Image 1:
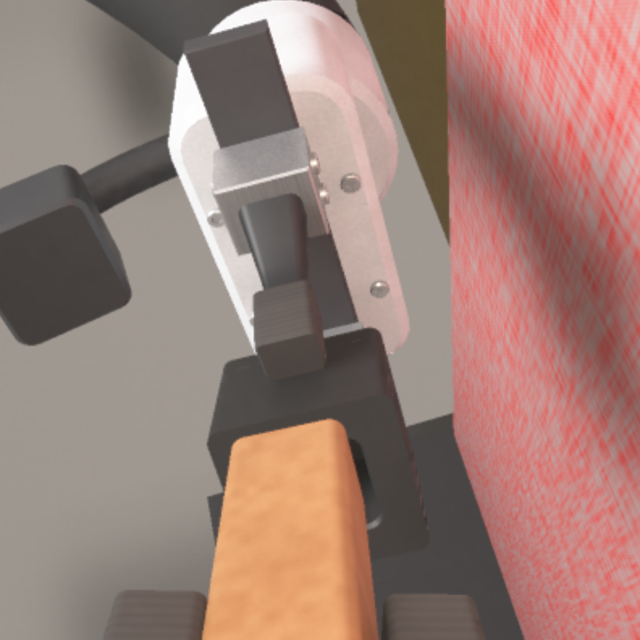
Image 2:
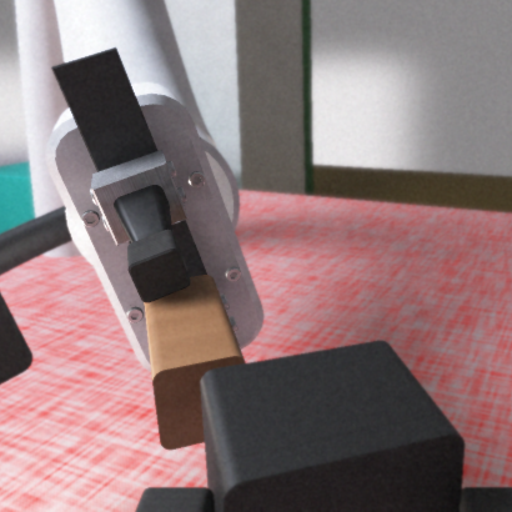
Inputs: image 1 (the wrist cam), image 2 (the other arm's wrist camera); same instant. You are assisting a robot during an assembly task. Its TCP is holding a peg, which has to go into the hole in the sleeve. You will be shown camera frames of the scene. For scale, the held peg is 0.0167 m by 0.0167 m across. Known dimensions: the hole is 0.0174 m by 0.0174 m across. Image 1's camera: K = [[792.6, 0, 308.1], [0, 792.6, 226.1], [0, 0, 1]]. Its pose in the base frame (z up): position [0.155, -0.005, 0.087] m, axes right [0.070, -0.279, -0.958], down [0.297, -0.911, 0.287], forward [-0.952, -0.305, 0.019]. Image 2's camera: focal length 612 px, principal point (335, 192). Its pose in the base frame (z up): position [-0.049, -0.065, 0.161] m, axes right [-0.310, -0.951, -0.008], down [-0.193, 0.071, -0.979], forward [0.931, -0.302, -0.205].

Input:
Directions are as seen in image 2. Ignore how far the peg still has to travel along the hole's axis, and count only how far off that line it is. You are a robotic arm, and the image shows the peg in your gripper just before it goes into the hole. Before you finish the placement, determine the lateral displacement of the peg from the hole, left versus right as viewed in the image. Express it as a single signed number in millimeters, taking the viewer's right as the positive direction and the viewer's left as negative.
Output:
-14.3 mm

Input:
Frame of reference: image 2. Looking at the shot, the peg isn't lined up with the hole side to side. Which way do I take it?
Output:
Right

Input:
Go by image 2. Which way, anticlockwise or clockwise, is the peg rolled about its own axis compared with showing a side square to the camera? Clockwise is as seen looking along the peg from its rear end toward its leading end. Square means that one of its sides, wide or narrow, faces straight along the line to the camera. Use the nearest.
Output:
Anticlockwise

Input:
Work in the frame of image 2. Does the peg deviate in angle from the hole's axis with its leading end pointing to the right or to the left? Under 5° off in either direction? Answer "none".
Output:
none

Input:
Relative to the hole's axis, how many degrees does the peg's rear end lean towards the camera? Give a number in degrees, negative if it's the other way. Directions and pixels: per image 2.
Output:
-0.6

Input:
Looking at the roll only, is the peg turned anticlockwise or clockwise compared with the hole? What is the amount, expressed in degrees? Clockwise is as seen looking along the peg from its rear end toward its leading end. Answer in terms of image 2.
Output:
1.5° clockwise

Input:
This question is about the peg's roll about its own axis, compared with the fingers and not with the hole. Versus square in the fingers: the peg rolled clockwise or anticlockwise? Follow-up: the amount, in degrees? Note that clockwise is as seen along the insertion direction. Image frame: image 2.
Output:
14.7° anticlockwise
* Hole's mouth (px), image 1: (320, 492)
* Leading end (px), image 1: (298, 477)
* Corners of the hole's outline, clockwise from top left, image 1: (257, 461), (358, 438), (383, 523), (285, 544)
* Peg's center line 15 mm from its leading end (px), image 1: (297, 548)
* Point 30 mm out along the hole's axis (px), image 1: (322, 636)
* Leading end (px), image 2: (203, 403)
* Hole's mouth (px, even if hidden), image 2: (301, 437)
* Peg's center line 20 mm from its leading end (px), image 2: (191, 349)
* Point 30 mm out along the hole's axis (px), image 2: (265, 347)
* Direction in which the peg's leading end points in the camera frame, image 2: [0.33, 0.25, -0.91]
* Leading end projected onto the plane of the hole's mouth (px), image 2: (214, 458)
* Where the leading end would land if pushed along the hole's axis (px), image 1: (300, 420)

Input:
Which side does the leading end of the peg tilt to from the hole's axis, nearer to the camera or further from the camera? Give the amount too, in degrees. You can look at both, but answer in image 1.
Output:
1.2° further

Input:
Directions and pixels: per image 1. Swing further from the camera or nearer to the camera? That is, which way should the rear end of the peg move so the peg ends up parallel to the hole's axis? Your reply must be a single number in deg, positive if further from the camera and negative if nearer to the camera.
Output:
1.2

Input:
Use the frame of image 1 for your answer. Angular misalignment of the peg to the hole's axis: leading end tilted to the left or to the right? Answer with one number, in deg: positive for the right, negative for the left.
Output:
-0.5
